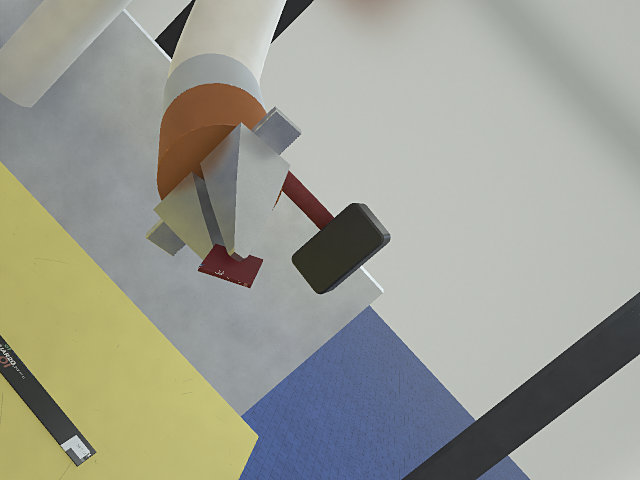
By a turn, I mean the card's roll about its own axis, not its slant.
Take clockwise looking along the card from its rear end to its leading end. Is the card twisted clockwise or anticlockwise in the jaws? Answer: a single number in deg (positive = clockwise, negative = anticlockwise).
+28

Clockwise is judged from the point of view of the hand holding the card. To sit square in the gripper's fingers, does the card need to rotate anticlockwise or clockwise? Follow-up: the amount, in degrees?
28° anticlockwise
